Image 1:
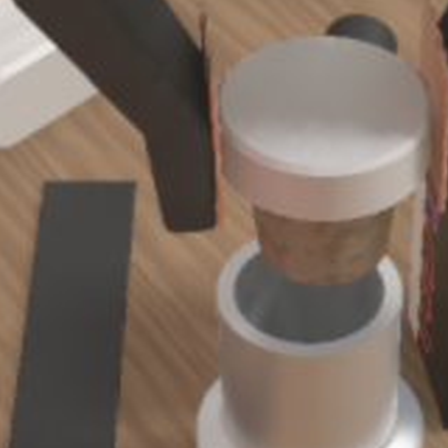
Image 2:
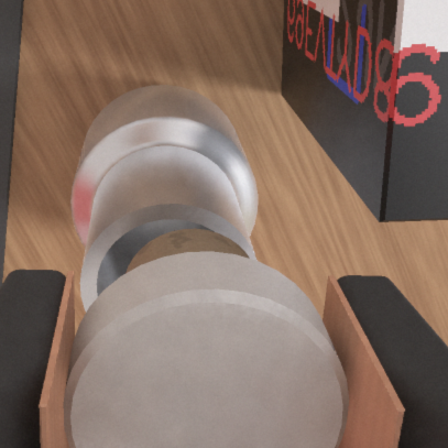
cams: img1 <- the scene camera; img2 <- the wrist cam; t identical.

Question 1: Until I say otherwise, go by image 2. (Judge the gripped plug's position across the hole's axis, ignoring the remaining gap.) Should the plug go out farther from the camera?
Yes
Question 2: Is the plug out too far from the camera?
No
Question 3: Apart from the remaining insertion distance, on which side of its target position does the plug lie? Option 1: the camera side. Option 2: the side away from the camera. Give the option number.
1
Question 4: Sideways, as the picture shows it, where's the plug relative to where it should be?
Too far right
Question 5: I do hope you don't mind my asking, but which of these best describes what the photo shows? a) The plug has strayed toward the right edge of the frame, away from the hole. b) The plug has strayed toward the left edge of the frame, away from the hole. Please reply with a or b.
a
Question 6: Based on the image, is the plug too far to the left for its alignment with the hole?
No
